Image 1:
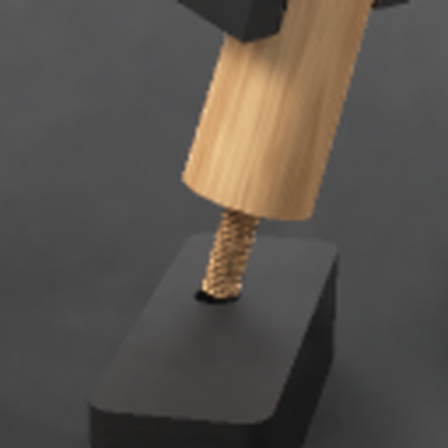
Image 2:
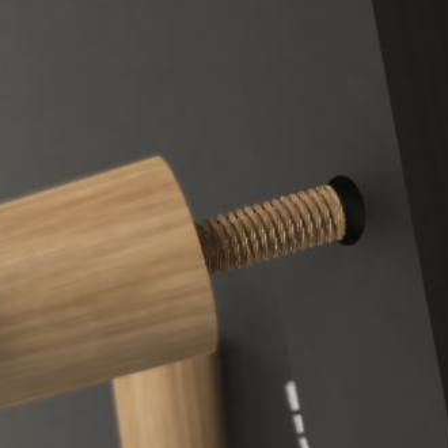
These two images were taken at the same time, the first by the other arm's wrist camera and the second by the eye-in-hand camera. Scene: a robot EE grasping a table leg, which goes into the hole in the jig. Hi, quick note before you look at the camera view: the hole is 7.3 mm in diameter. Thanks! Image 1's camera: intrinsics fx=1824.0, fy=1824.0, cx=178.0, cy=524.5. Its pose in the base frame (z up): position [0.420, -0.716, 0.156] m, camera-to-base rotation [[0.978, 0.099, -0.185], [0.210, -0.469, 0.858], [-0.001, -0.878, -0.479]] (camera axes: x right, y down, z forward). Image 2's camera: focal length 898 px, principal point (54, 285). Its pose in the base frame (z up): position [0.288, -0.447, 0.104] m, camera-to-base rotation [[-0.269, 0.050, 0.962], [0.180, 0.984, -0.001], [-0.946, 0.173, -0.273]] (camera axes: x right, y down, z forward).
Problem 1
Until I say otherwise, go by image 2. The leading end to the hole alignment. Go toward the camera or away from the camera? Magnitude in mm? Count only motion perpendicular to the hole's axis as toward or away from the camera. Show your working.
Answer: Image 2: leading end at (333, 211), hole at (343, 210)
Image 1: leading end at (219, 291), hole at (216, 296)
Let g be the gap along the axis, d the offset away from image 2's camera, and s the offset downward in image 2
s ≈ -0.1 mm
In image 2 it looks 1.0 mm out along the axis: 0.83 g + 0.56 d = 1.0
In image 1 it looks 0.4 mm across the axis (right is positive): 0.98 d + 0.22 s = 0.4
Solving: g = 0.9 mm, d = 0.4 mm
Answer: Toward, 0.4 mm
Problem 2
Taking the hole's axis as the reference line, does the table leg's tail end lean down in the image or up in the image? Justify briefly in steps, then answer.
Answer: Leading end at (333, 211)
30 mm back along its center line: (52, 292)
If it were straight, that would be at (57, 259)
The difference has a component of 32.3 px down in the image
At about 10.24 px/mm, that's 32.3 / 10.24 = 3.2 mm
Its tail end leans asin(3.2 / 30) = 6° that way, so its leading end points up in the image
Answer: Down
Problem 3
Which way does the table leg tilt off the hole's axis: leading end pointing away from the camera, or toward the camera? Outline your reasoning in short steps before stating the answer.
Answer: If it were straight, the table leg would be seen about 56° from end-on
It's seen about 71° from end-on
Its tail end leans 71 - 56 = 15° away from the camera, so its leading end points toward the camera
Answer: Toward
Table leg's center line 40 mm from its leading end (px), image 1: (291, 44)
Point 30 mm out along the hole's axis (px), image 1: (218, 110)
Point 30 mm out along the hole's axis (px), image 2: (67, 258)
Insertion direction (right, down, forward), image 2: [0.95, -0.17, 0.27]
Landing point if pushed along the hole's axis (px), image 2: (340, 210)
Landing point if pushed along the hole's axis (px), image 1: (219, 296)
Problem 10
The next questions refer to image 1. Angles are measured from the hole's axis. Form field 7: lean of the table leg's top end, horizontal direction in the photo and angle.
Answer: Right, 15°
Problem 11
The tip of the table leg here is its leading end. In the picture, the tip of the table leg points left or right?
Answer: left
